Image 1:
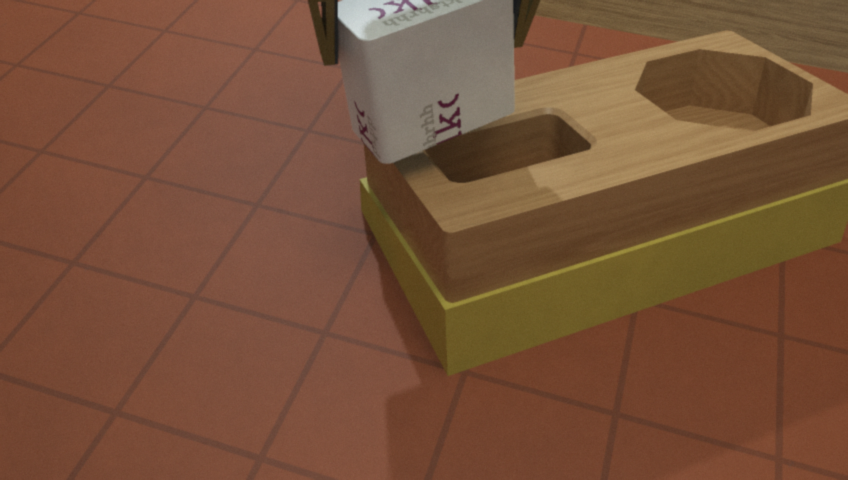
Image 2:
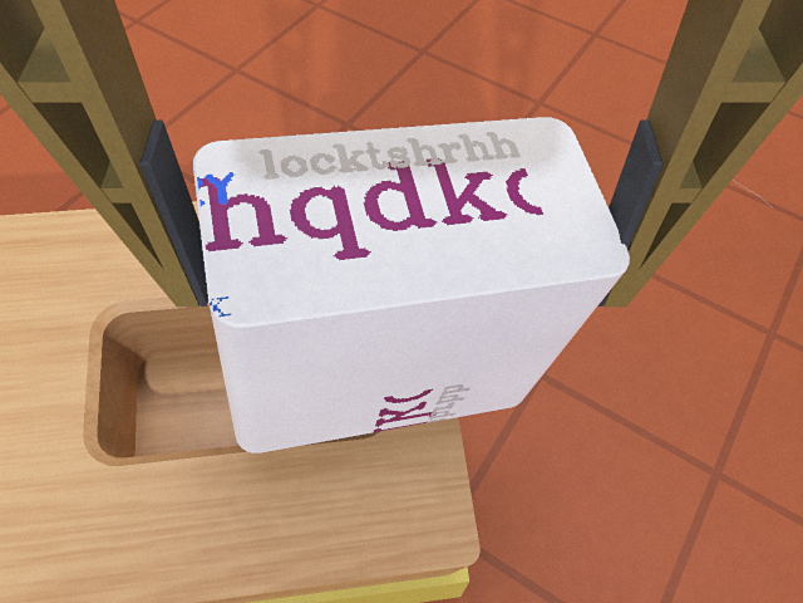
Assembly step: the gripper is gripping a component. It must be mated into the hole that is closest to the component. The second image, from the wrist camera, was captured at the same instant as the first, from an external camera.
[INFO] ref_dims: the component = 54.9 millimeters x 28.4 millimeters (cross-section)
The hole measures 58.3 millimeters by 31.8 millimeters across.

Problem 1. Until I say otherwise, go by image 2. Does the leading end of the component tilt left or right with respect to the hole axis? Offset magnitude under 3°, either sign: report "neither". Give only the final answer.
left
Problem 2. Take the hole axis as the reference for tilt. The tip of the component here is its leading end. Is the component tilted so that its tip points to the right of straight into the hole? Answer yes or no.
no
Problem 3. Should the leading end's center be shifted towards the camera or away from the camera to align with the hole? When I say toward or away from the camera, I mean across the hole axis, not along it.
away
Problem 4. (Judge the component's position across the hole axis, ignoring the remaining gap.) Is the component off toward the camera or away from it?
toward
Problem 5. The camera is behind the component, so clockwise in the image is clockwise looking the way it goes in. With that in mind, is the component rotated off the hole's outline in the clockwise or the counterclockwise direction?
It's rotated off in the counterclockwise direction.
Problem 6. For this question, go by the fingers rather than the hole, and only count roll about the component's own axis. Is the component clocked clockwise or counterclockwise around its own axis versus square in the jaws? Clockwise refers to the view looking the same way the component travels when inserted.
counterclockwise
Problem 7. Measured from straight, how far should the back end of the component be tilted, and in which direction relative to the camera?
3.8°, toward the camera
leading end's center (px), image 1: (433, 119)
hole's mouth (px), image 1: (507, 142)
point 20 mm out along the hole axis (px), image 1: (509, 94)
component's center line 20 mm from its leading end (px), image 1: (428, 71)
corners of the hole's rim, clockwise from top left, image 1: (419, 140), (554, 107), (597, 144), (454, 182)
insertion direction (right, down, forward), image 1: [0.04, 0.79, 0.61]
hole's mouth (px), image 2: (240, 367)
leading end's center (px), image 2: (374, 359)
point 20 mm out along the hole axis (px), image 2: (224, 331)
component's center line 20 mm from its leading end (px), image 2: (388, 309)
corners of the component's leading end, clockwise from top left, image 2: (220, 314), (487, 279), (529, 404), (238, 457)
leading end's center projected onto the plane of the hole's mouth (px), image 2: (373, 382)
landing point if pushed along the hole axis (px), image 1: (434, 151)
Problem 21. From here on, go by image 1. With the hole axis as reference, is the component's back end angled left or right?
left
